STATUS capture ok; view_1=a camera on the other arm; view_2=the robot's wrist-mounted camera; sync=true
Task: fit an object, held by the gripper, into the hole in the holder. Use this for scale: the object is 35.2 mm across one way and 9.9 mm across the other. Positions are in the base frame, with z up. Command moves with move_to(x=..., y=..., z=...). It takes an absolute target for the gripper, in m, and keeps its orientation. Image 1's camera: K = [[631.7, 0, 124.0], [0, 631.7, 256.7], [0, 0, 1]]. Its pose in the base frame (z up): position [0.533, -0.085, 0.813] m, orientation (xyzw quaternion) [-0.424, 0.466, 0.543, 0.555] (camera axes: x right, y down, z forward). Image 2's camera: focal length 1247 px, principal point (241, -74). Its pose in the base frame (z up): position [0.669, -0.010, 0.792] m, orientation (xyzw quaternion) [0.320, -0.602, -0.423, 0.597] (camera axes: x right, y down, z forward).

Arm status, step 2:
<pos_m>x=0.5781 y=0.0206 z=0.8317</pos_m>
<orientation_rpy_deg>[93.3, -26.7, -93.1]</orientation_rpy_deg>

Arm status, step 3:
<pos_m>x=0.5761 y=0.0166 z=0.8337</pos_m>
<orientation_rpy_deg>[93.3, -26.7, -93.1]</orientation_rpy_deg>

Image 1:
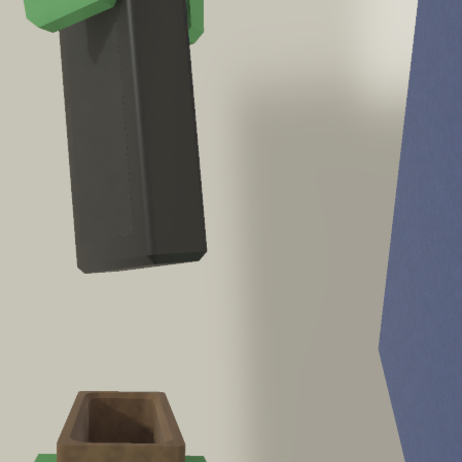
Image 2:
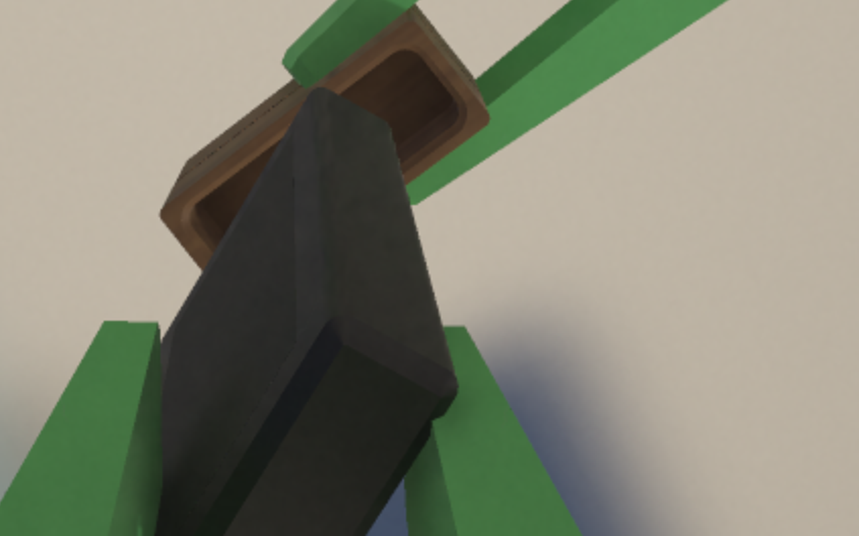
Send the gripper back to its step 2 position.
move_to(x=0.5781, y=0.0206, z=0.8317)
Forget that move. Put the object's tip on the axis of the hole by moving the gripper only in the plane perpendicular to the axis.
move_to(x=0.5761, y=0.0121, z=0.8347)
